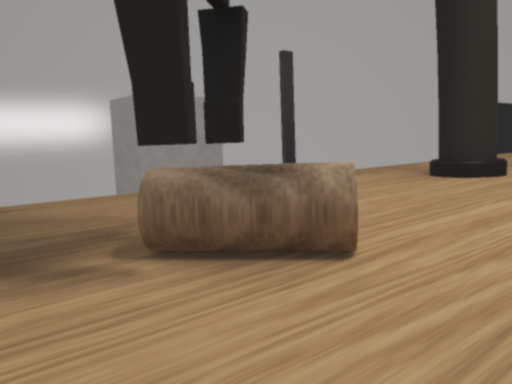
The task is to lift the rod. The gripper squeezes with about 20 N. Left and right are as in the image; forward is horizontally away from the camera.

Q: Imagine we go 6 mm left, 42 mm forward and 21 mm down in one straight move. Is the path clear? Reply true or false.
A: false
